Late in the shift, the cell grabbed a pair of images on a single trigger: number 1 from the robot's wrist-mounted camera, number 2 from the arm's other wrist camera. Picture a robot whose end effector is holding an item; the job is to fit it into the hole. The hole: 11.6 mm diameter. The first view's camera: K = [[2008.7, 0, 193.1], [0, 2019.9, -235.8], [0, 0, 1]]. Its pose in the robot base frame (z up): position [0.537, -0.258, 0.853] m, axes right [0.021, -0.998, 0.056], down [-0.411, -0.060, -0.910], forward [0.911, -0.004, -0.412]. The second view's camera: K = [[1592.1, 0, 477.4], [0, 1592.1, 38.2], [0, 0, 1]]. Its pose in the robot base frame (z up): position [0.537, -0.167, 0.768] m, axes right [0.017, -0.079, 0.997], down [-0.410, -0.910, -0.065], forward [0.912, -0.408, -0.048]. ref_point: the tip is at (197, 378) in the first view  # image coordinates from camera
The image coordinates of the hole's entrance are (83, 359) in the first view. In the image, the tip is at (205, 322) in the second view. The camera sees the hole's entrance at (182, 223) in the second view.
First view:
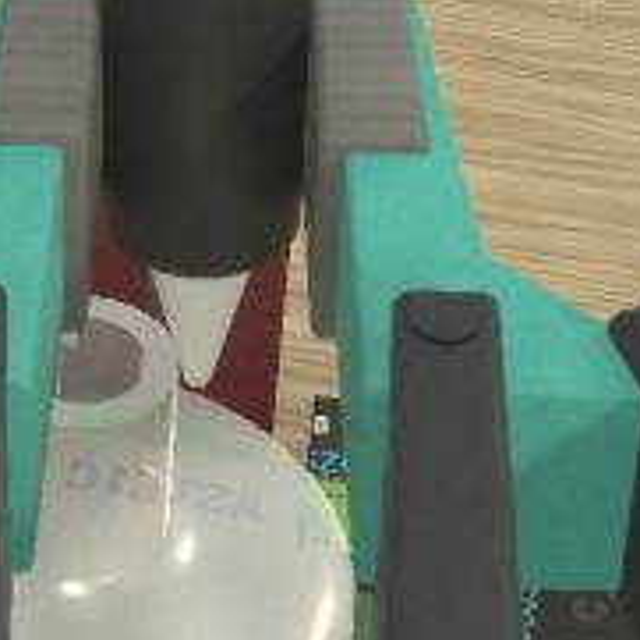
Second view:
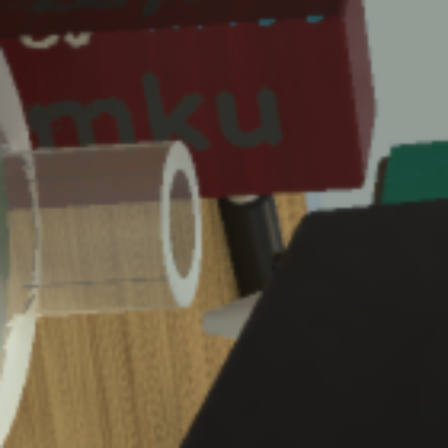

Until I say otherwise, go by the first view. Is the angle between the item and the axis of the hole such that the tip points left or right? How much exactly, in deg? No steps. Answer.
right, 2°
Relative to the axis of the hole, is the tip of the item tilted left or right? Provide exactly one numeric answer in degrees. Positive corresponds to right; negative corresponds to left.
2
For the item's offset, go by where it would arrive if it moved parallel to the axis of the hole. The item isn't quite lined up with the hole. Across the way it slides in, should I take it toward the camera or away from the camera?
away
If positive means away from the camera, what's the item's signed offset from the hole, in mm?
-3.3 mm
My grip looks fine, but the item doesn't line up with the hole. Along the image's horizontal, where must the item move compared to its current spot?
To the left of it.
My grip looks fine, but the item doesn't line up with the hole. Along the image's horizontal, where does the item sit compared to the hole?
To the right of it.
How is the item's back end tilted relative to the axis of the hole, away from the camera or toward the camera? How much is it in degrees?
0°
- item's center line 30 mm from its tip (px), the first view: (204, 96)
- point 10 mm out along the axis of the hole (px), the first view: (87, 271)
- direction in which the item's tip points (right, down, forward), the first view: [-0.02, 0.91, 0.41]
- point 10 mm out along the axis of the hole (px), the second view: (275, 218)
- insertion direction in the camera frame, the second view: [-1.00, 0.07, 0.05]
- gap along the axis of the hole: 1.5 mm
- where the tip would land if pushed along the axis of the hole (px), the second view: (191, 323)
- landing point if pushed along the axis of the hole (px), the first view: (196, 390)
